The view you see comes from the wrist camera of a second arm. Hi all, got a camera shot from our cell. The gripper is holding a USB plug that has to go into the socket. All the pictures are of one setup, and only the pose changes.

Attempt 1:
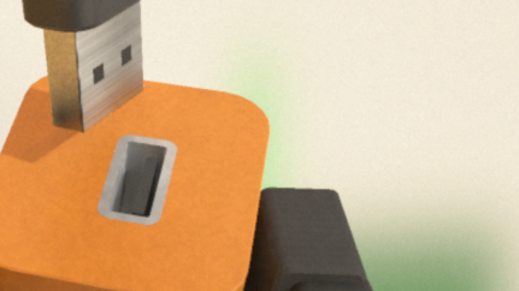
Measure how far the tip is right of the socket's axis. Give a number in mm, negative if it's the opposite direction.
-5.2
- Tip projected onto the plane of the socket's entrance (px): (96, 140)

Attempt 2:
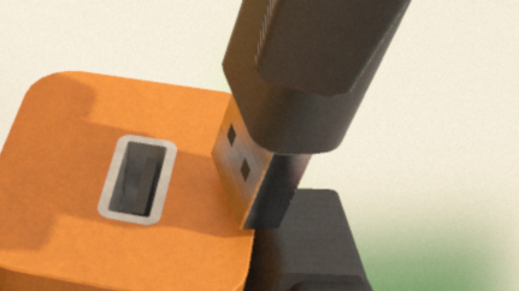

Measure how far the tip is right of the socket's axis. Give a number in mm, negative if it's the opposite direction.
11.6
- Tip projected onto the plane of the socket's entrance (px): (240, 201)
